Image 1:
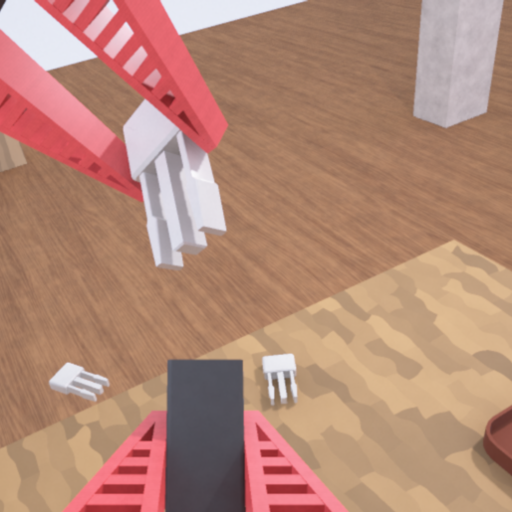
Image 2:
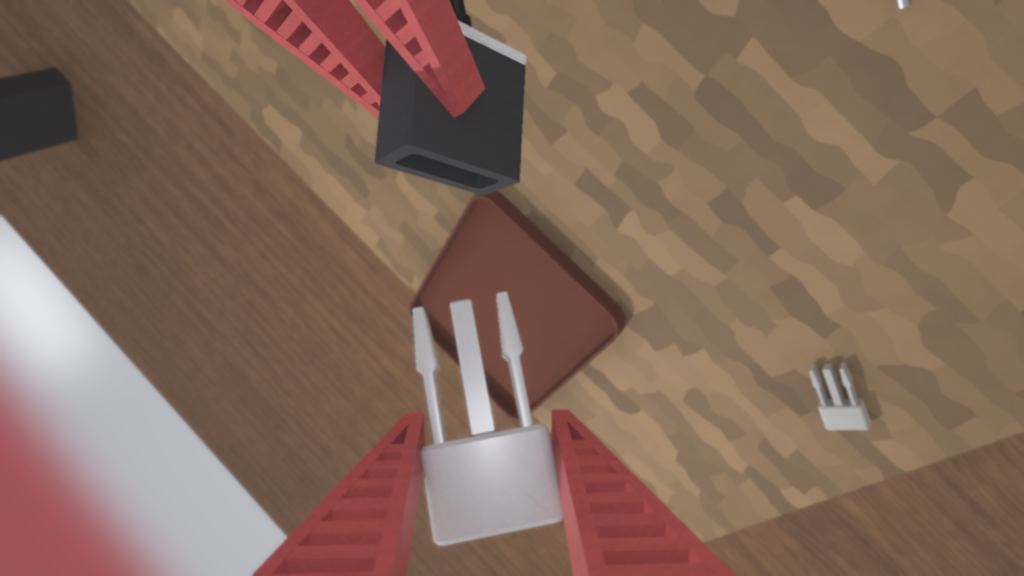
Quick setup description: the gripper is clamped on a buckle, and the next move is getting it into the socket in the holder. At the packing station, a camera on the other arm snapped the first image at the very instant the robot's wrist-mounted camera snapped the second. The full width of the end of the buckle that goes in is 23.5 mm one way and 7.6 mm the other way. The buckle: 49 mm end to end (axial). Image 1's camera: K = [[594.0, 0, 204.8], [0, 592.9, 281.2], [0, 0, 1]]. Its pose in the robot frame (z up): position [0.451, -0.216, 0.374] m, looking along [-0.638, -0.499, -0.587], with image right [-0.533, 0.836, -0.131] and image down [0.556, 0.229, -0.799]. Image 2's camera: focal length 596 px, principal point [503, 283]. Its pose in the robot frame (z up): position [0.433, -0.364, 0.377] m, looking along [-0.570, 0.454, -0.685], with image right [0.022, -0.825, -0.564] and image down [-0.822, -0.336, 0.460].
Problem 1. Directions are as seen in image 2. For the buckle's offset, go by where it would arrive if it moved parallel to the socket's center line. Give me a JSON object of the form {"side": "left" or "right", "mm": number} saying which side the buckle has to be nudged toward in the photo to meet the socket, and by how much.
{"side": "left", "mm": 5}
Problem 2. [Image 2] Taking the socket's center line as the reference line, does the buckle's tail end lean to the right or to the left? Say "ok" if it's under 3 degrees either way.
right
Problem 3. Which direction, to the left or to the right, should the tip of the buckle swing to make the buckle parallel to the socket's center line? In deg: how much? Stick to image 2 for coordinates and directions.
13 degrees right
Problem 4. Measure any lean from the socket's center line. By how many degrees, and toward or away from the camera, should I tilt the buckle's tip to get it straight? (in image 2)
5 degrees, toward the camera.
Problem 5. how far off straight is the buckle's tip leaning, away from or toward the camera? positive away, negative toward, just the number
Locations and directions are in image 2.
+5°
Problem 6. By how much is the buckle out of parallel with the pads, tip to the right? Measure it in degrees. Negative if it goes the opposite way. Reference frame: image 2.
-10
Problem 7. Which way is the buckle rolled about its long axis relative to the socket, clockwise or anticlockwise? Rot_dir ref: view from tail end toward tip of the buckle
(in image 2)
anticlockwise
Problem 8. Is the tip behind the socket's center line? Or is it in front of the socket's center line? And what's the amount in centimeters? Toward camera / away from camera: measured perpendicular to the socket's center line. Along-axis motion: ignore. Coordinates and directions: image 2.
0.1 cm in front
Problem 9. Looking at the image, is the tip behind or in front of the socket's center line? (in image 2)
in front
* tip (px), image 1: [190, 249]
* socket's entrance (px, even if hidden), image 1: [205, 370]
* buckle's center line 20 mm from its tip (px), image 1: [176, 185]
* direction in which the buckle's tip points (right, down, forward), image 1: [0.20, 0.89, -0.42]
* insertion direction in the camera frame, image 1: [0.00, 0.96, -0.29]
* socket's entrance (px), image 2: [449, 172]
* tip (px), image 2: [460, 303]
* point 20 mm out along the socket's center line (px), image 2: [443, 255]
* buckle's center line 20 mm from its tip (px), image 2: [476, 391]
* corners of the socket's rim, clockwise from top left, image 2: [392, 163], [413, 152], [502, 181], [479, 189]
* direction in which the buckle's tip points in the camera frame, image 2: [-0.19, -0.96, 0.22]
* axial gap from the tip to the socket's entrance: 3.1 cm
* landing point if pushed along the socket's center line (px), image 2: [469, 172]
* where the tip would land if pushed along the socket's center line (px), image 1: [189, 372]
